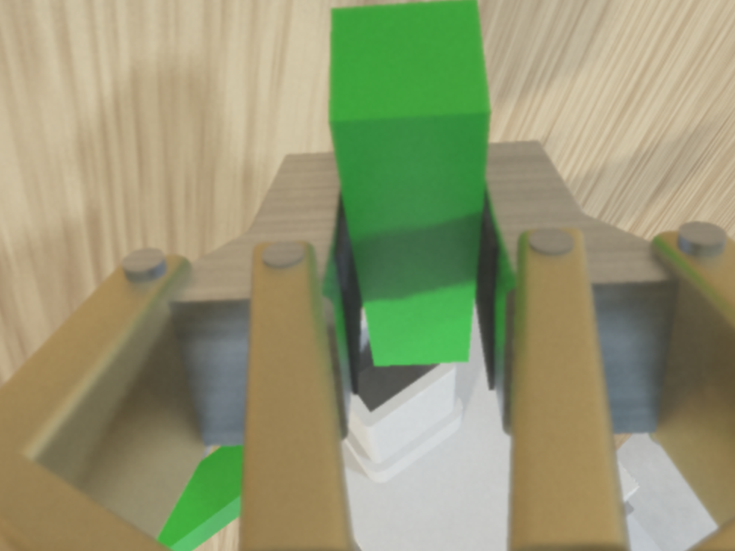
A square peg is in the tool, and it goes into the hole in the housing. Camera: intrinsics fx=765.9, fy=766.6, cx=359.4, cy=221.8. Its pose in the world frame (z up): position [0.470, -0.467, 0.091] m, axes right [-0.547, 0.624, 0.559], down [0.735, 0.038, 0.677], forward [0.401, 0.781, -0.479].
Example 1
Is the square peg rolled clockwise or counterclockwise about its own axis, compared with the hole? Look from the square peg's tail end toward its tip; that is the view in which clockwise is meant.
Clockwise
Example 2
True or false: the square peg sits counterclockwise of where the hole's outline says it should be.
False.
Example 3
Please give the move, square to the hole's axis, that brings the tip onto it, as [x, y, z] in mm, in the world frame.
[3.5, -3.2, -7.9]
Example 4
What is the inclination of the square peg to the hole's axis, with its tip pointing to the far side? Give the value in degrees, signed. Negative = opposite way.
0.0
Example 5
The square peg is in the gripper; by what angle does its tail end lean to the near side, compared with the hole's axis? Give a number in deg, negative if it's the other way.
0.0
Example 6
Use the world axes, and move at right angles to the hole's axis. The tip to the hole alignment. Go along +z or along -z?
-z
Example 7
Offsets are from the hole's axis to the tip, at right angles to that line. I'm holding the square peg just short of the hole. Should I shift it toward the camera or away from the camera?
I should shift it away from the camera.
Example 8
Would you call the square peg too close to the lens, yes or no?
Yes
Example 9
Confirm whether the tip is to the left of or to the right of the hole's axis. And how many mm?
8.1 mm right
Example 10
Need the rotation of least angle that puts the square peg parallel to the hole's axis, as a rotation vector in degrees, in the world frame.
[0, 0, 0]
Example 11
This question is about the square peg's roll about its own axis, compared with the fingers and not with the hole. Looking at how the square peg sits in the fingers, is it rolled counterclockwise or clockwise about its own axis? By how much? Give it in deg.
0.0°
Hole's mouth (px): [381, 355]
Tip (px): [419, 320]
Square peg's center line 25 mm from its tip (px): [415, 251]
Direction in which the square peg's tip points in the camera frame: [0.09, 0.53, 0.85]
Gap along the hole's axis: 25.2 mm
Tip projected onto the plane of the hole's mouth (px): [421, 371]
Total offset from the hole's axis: 9.2 mm
